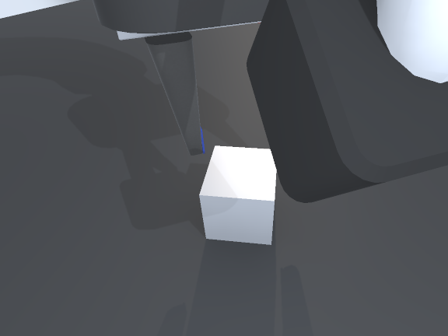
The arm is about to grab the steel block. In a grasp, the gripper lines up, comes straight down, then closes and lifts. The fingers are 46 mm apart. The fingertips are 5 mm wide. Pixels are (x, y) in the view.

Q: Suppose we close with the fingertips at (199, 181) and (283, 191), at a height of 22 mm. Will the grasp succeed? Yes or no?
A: Yes
